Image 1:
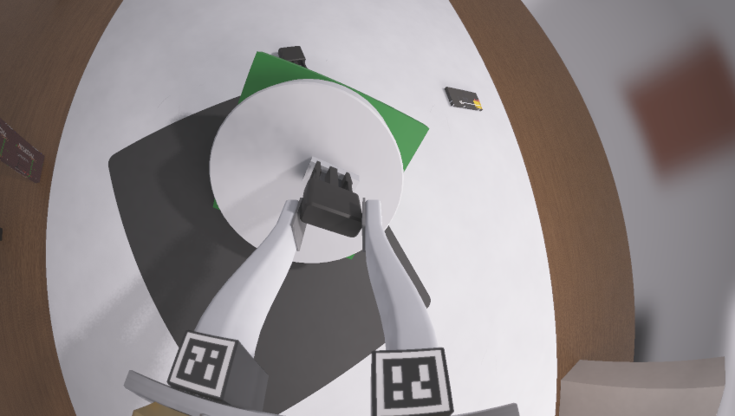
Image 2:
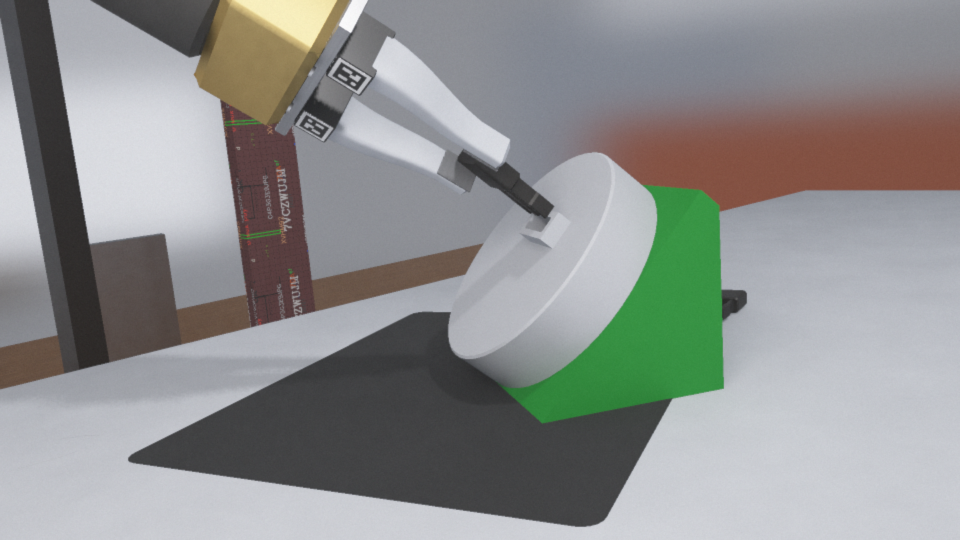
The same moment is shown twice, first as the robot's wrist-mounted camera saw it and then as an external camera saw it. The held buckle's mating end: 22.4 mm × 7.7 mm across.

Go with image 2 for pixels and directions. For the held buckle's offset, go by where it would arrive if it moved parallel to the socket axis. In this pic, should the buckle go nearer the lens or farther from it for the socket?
Nearer
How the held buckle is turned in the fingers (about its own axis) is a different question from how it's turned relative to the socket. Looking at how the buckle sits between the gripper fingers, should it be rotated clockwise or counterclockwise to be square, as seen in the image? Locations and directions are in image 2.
Counterclockwise
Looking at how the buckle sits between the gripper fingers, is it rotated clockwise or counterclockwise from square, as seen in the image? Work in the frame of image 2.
Clockwise
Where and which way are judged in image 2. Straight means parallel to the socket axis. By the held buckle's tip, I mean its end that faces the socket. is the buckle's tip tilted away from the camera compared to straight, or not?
yes
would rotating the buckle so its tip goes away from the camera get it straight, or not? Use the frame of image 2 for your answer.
no
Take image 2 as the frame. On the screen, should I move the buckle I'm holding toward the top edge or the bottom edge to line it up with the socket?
bottom
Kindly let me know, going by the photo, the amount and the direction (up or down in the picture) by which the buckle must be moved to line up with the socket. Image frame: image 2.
Down, 6.2 mm
